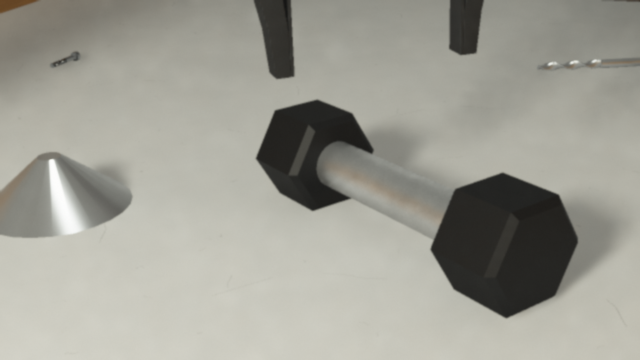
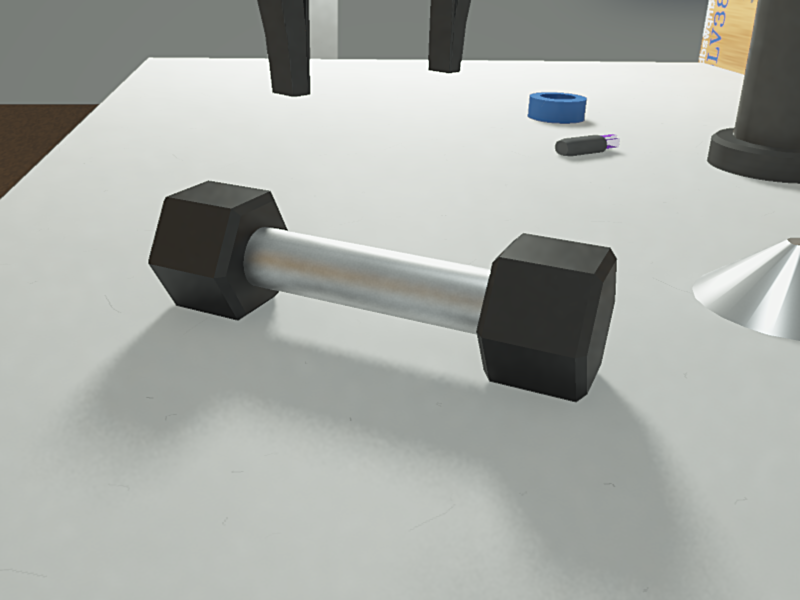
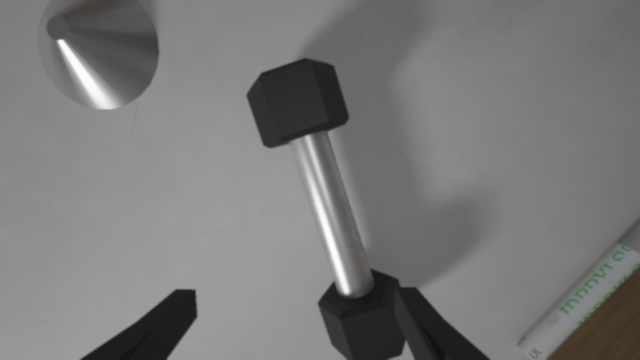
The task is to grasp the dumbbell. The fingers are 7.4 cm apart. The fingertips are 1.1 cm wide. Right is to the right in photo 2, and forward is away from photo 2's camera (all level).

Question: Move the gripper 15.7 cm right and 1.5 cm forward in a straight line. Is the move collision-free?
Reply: Yes
